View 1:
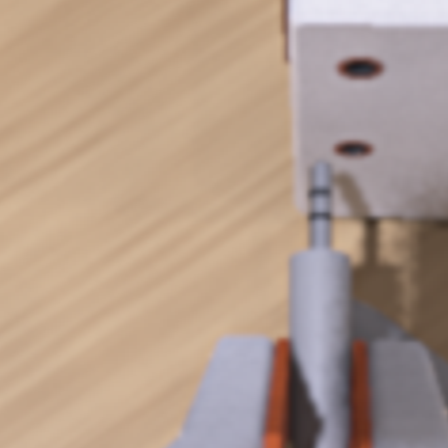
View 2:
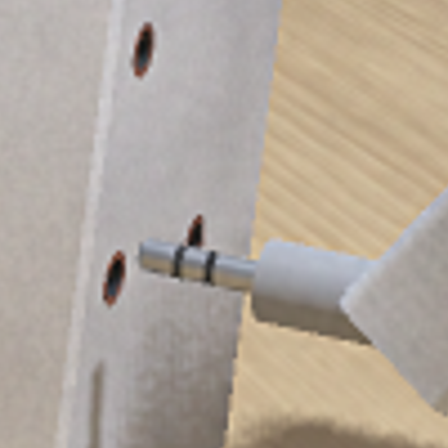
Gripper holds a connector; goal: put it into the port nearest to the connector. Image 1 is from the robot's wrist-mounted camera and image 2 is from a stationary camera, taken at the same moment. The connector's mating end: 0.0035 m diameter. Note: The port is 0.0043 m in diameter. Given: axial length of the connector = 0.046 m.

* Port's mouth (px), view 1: (353, 149)
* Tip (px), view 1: (320, 164)
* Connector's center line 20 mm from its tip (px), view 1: (320, 300)
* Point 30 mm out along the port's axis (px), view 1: (349, 347)
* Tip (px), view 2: (141, 253)
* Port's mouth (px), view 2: (114, 278)
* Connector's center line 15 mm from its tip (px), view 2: (274, 282)
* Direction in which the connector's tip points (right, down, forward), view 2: [-0.92, -0.12, 0.38]
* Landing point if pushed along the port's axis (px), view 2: (103, 244)
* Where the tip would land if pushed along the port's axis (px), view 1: (321, 135)
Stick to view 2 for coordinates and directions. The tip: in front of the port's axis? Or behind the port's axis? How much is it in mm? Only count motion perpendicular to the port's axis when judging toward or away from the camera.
5.7 mm in front
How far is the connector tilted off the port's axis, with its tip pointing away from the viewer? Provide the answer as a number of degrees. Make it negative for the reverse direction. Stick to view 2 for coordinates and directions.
-1.1
